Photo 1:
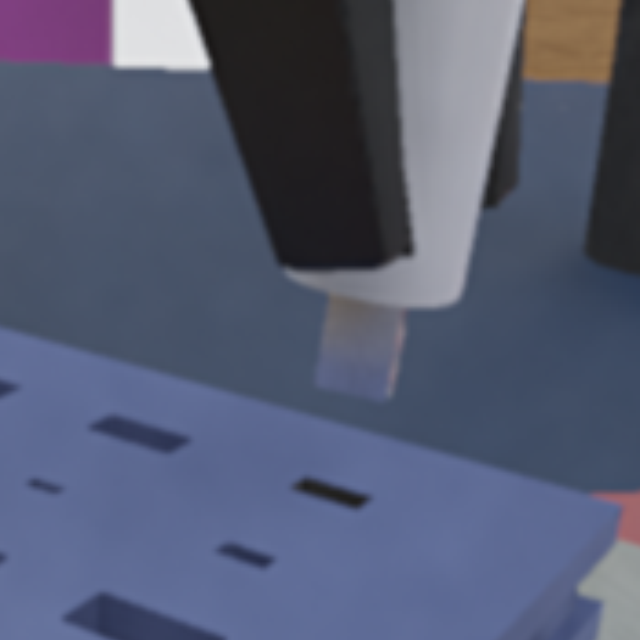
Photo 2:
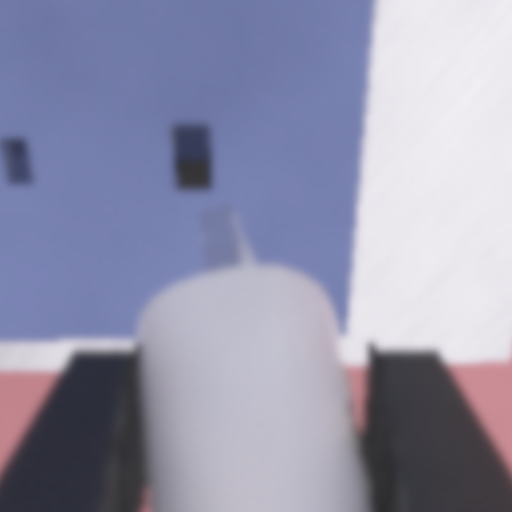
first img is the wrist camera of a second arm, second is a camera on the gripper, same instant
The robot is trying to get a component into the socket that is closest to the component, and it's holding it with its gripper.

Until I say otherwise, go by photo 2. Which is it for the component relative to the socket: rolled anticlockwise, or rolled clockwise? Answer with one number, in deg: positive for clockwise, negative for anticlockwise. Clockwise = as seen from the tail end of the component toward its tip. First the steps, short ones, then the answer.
Across its tip, its midline runs from x=210, y=238 to x=243, y=229
Matched to the socket, that would run from x=209, y=235 to x=243, y=232
So it's rolled about 15° anticlockwise
So: -15

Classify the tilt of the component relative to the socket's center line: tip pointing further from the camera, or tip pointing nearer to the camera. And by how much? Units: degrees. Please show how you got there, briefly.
If it were straight, the component would be seen about 44° from end-on
It's seen about 47° from end-on
Its tail end leans 47 - 44 = 3° further from the camera, so its tip points nearer to the camera
So: Nearer, 3°

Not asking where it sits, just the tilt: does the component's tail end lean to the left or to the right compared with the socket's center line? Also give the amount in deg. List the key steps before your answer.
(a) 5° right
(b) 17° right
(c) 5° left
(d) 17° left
Tip at x=226, y=234
20 mm back along its center line: x=250, y=425
If it were straight, that would be at x=229, y=418
The difference has a component of 21.1 px to the right
At about 13.1 px/mm, that's 21.1 / 13.1 = 1.6 mm
Its tail end leans asin(1.6 / 20) = 5° that way, so its tip points to the left
So: a

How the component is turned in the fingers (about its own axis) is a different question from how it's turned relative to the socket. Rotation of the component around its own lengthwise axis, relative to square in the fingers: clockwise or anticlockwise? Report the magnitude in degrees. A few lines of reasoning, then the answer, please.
Across its tip, its midline runs from x=210, y=238 to x=243, y=229
Square in the fingers, that would run from x=209, y=235 to x=243, y=232
So it's rolled about 14° anticlockwise
So: Anticlockwise, 14°
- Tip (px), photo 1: x=352, y=389
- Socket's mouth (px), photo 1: x=330, y=493
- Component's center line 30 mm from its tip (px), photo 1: x=411, y=69
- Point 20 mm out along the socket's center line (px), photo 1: x=347, y=298
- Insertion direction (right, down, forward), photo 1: [-0.04, 0.88, 0.48]
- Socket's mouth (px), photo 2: x=192, y=158
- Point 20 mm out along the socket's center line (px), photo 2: x=191, y=322
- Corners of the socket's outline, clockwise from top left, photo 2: x=171, y=124, x=210, y=123, x=213, y=190, x=175, y=191
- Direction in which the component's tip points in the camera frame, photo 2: [-0.10, -0.82, 0.56]
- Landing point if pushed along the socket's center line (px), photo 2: x=225, y=157
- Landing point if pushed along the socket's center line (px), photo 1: x=344, y=482
